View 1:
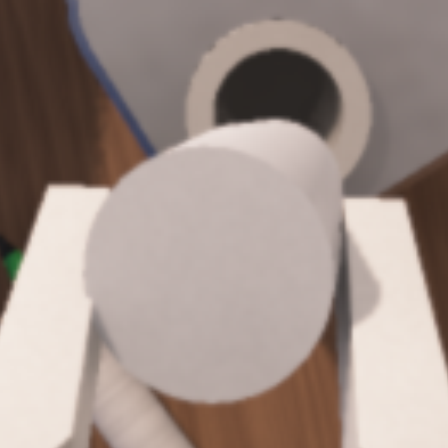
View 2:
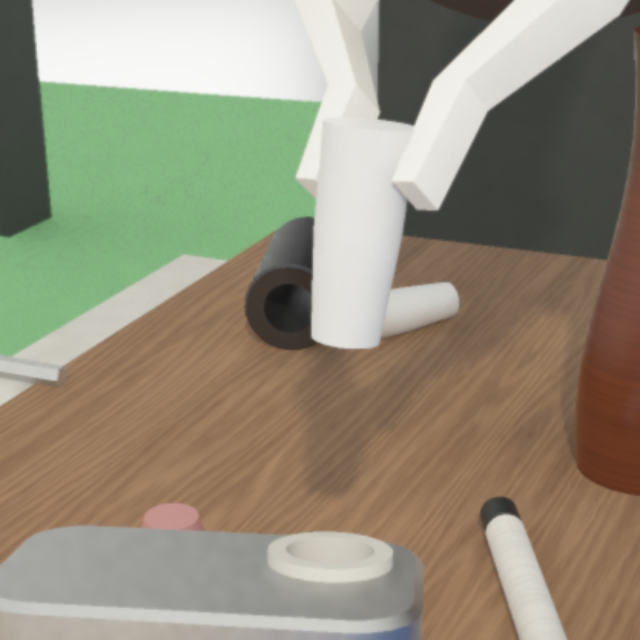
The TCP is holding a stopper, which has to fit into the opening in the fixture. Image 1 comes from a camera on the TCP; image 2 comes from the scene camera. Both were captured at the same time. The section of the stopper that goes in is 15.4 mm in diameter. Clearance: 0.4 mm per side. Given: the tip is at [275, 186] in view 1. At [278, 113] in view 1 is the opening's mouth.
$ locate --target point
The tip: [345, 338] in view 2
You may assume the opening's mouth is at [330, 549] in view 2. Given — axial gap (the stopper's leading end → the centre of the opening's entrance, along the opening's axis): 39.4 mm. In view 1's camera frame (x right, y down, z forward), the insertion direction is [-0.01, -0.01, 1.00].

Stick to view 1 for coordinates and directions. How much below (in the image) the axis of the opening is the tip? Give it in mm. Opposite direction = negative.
1.4
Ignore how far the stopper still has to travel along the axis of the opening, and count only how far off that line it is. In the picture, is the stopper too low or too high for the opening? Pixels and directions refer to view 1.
It's too low in the picture.
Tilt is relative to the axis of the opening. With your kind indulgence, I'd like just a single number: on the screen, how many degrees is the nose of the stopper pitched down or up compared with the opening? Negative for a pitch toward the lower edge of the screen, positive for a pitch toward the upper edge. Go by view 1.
-3°
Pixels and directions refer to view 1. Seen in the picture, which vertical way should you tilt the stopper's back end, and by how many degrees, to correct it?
Down, 3°
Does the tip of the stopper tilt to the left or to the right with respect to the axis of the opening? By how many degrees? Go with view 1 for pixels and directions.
Right, 8°
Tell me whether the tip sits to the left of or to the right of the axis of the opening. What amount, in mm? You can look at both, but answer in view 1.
Left, 1.5 mm
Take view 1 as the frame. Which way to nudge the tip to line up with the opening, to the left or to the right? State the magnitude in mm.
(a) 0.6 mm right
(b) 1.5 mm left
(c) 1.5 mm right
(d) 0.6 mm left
c
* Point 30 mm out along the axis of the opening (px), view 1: [287, 153]
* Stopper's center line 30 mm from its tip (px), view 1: [226, 248]
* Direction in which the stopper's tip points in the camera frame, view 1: [0.13, 0.03, 0.99]
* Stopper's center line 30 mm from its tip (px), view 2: [364, 172]
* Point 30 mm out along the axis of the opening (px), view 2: [333, 390]
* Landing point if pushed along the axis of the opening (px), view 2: [341, 549]
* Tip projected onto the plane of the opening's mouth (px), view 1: [266, 125]
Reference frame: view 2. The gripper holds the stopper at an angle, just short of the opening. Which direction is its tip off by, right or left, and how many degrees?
Left, 5 degrees
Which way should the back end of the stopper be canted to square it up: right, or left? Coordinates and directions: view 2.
It should be canted left.
